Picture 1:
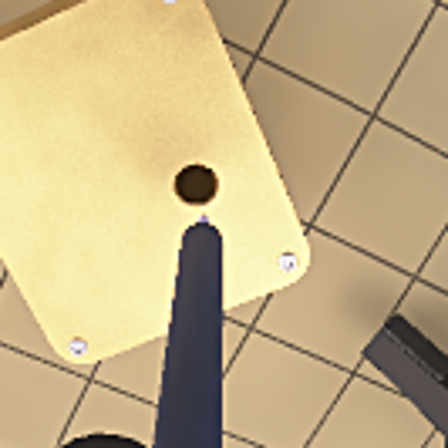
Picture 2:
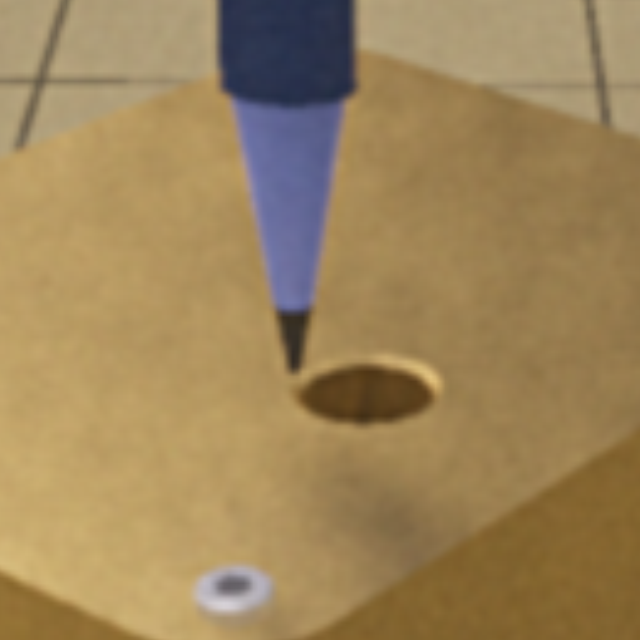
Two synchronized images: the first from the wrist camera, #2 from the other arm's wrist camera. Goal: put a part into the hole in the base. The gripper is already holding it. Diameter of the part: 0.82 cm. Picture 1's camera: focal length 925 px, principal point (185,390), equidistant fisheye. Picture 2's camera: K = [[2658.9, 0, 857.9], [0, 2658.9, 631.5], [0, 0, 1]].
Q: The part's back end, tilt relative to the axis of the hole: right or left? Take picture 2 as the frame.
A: Right
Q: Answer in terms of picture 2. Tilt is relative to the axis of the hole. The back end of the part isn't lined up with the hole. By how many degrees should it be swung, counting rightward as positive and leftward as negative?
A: -2.0°
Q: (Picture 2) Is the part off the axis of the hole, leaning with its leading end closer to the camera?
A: Yes
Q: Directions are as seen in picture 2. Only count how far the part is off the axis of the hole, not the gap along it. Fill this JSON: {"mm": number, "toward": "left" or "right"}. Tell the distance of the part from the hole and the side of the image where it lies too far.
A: {"mm": 5, "toward": "left"}
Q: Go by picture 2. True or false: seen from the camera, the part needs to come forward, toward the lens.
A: False
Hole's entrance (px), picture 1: (196,185)
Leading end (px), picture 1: (203,215)
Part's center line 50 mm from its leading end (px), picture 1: (197,303)
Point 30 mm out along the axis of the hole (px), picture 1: (202,237)
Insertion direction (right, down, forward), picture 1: [-0.03, -0.52, 0.86]
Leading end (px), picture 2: (294,371)
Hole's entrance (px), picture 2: (366,388)
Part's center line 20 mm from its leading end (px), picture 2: (288,62)
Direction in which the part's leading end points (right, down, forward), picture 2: [-0.08, 0.88, 0.47]
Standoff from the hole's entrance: 3 mm
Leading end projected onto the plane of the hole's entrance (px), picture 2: (297,417)
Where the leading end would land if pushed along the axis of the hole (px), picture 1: (203,210)
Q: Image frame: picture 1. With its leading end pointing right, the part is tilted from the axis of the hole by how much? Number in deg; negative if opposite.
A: 3.3
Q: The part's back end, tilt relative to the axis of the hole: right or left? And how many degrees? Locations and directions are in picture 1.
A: Left, 3.3°
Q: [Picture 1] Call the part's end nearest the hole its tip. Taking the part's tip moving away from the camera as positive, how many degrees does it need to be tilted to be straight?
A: -4.2°
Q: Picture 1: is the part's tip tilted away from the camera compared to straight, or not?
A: yes
